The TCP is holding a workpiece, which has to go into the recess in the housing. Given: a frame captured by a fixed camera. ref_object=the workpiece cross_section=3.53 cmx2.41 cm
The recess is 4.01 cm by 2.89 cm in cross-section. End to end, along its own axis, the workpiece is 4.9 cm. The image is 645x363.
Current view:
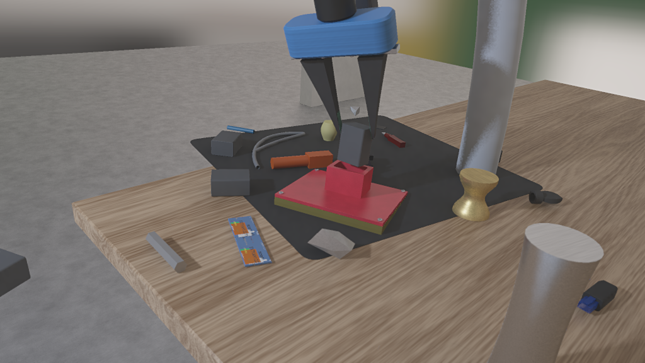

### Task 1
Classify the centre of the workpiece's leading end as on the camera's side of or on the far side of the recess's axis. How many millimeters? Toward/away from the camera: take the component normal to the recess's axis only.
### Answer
Can't tell exactly from this view: somewhere between 9.0 mm to the camera's side and 9.0 mm to the far side. I'd look again from closer, or from another side.
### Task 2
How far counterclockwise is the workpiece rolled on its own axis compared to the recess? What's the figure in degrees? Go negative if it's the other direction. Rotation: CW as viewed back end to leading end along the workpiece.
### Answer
-15
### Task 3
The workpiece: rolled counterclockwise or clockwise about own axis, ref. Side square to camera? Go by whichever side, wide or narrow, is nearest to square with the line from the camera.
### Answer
Clockwise
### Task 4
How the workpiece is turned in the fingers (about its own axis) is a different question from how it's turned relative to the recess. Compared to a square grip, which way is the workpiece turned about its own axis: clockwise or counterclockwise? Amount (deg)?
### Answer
15° clockwise
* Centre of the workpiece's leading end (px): [352, 161]
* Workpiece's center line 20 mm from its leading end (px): [354, 147]
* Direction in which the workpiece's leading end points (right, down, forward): [-0.13, 0.93, 0.35]
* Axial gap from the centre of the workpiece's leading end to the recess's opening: 7.6 mm
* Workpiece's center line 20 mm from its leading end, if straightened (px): [354, 147]
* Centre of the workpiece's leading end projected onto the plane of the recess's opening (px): [351, 167]
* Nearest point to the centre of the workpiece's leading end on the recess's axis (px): [351, 161]
